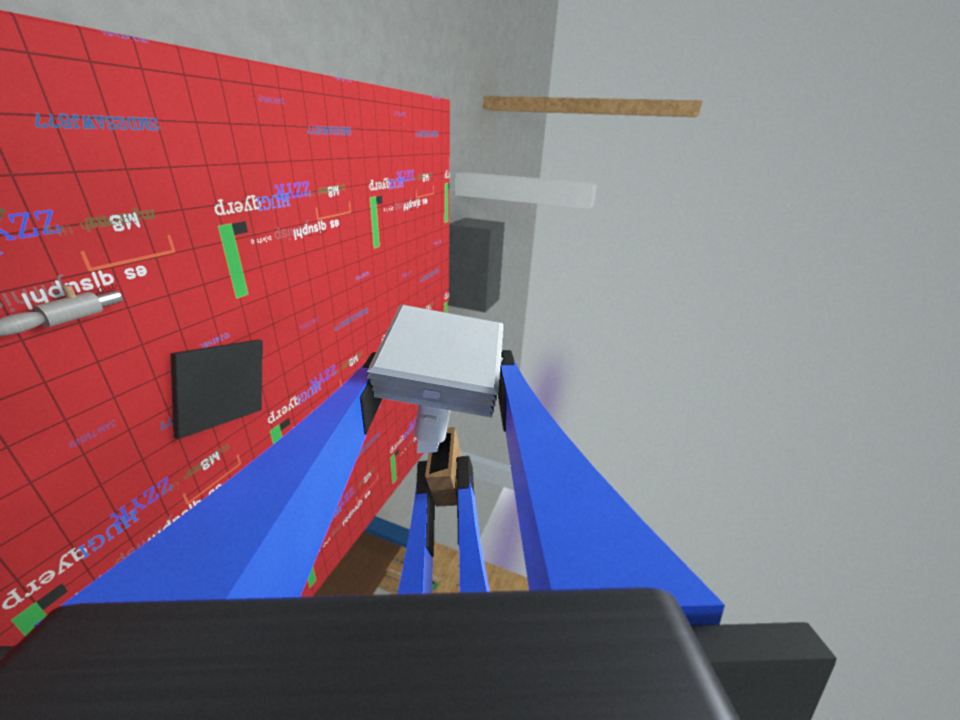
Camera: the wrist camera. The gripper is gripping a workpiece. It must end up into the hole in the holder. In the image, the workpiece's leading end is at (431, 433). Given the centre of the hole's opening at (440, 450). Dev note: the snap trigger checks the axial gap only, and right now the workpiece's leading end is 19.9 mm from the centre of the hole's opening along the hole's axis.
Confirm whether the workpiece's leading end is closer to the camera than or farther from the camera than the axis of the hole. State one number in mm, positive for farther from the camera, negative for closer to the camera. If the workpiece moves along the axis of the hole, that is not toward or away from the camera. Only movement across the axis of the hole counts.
-5.7
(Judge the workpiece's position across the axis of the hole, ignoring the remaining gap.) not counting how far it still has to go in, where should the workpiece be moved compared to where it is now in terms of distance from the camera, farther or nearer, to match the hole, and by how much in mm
farther, 5.7 mm
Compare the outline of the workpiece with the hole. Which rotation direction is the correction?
Counterclockwise
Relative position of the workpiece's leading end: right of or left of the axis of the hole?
Left
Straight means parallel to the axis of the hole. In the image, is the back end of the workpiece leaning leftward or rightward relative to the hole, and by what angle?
Rightward, 16°
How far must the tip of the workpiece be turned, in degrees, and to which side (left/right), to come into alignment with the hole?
16 degrees, right
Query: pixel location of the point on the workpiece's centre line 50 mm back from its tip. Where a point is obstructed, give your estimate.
(443, 346)
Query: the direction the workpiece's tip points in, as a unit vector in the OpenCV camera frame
[-0.16, 0.79, 0.59]
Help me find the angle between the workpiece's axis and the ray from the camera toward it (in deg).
43°
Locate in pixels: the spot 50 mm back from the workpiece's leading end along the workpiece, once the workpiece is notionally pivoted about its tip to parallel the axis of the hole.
(406, 347)
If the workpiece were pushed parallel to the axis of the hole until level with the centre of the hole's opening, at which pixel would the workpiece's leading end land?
(439, 460)
